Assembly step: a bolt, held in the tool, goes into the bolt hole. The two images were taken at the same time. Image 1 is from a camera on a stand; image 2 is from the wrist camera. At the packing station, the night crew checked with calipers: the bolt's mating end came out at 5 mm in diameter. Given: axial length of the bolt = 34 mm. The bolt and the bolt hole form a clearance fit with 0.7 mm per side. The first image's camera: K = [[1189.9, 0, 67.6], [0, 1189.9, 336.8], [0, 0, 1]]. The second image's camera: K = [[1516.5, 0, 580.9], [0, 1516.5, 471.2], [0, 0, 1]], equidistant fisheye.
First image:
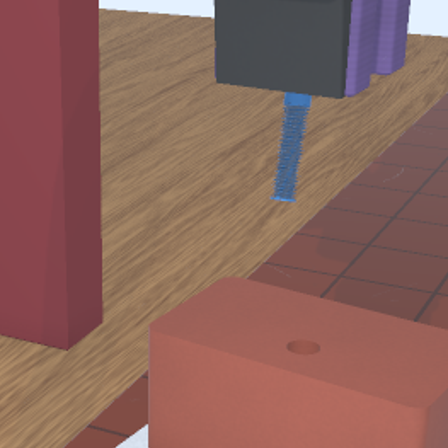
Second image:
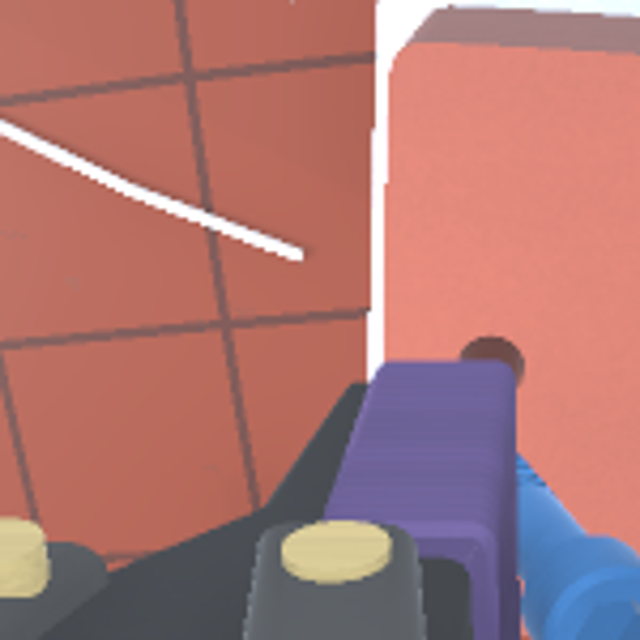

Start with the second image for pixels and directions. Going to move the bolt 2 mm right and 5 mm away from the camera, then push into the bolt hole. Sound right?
No. Swing the bolt's back end 17.9° left and 6.3° away from the camera, pivoting on its tip. Then make that move, and guide it straight in.
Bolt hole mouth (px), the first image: (303, 347)
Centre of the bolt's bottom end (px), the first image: (283, 200)
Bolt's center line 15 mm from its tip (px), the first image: (295, 117)
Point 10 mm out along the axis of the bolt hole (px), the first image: (306, 299)
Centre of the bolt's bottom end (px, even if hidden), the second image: (458, 432)
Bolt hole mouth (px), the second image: (491, 368)
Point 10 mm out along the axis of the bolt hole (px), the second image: (484, 408)
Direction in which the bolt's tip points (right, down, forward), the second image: [-0.32, -0.35, 0.88]
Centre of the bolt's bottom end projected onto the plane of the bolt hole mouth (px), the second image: (482, 311)
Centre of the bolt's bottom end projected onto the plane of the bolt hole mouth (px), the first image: (275, 341)
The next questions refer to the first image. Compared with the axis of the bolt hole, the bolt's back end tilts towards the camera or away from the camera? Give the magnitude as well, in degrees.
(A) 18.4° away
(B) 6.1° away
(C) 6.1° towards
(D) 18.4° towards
A
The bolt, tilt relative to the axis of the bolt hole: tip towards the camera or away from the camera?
Towards
